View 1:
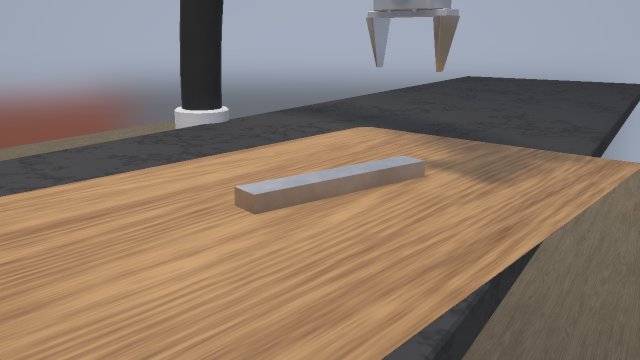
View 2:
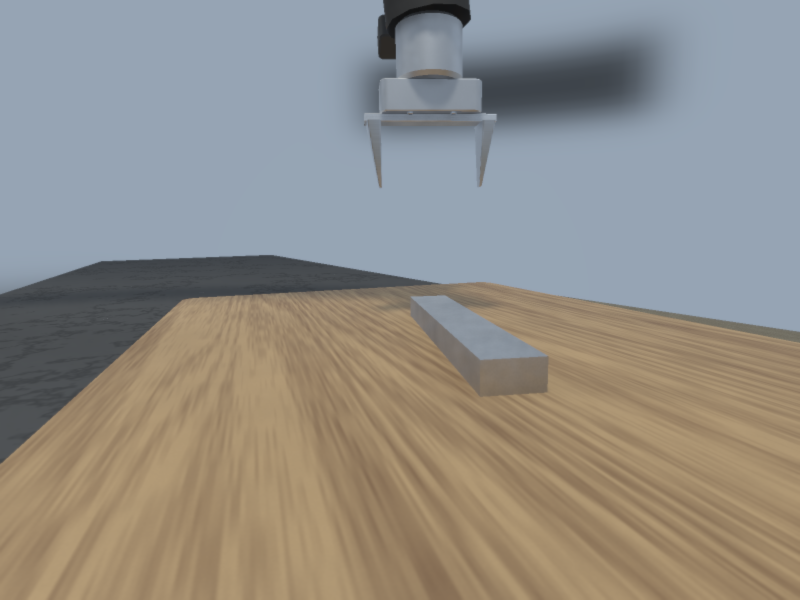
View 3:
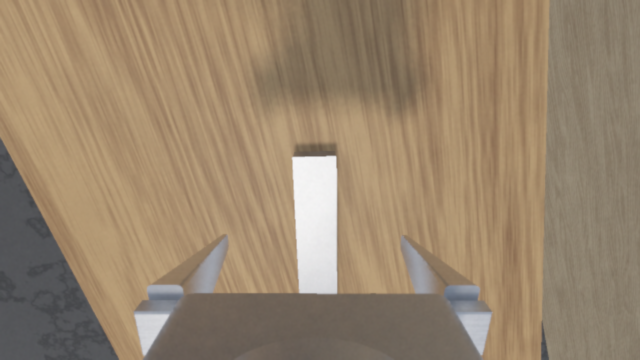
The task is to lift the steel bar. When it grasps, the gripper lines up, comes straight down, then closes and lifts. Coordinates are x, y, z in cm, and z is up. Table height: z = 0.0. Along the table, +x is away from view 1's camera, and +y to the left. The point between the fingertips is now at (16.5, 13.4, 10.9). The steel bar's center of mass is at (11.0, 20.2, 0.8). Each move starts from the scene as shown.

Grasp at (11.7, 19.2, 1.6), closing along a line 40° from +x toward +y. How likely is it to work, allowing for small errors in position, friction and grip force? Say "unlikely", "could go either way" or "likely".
could go either way

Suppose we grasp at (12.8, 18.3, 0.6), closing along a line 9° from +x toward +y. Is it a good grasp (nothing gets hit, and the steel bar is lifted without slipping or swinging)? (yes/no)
no

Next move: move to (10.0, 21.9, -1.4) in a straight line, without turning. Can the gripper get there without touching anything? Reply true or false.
false

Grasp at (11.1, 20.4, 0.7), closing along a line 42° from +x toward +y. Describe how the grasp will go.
It's held firmly, and lifts cleanly.

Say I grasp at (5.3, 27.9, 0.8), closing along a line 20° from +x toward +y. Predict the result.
It swings in the fingers, since they grip too far from its center of mass.

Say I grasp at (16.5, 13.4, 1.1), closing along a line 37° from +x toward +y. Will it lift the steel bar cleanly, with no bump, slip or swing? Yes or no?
No

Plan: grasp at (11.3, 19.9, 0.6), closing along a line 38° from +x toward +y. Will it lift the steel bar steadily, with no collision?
Yes

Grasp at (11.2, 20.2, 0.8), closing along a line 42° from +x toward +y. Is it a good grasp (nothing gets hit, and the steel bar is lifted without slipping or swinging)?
Yes
